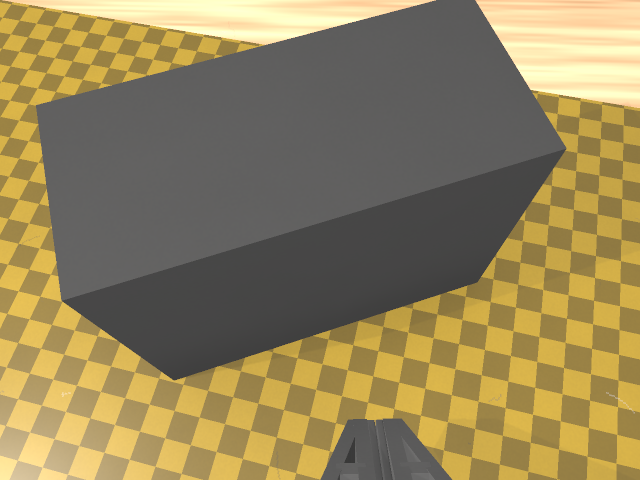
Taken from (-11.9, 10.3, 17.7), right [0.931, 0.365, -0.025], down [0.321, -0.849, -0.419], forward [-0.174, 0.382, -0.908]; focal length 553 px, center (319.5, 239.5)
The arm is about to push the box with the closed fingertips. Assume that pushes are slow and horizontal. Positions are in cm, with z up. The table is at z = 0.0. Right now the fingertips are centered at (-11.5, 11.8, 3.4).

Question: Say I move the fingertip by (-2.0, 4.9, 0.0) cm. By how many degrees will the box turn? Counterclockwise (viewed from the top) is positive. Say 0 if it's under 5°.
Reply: 16
